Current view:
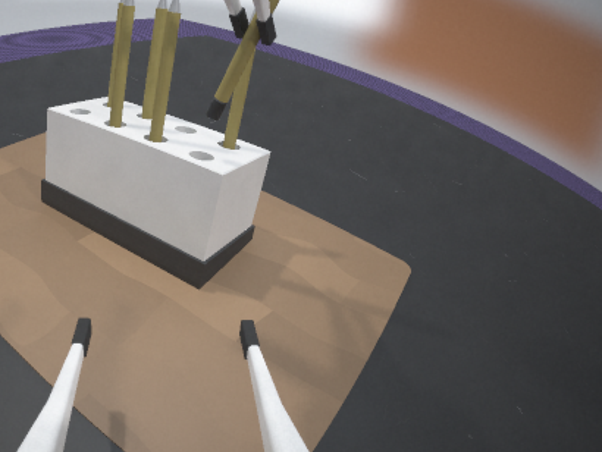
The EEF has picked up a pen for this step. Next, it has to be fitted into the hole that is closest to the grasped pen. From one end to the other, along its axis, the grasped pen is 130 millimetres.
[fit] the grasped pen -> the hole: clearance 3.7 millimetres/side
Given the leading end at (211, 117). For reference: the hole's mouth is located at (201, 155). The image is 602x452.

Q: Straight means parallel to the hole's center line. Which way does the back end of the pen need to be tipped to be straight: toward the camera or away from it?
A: The back end needs to be tipped away from the camera.

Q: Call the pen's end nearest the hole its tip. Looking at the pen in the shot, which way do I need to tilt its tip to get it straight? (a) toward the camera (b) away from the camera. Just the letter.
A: a

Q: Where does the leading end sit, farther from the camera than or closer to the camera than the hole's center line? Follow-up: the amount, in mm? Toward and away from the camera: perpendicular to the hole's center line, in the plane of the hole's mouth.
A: Hard to tell from this view: probably between 10.0 mm closer and 1.0 mm farther. A closer look or another angle would help.

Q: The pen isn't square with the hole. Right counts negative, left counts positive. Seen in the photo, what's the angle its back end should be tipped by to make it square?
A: 14°

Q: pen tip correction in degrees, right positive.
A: 14

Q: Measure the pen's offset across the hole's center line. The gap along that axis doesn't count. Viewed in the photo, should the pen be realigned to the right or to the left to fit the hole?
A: Left

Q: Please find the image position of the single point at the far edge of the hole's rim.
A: (202, 151)

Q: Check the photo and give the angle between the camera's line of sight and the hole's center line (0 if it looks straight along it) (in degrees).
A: 70

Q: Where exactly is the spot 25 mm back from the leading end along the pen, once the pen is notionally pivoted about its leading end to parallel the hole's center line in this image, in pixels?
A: (219, 76)

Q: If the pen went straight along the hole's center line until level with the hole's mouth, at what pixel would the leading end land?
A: (204, 156)

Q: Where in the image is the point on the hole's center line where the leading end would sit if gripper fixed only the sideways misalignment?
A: (208, 116)
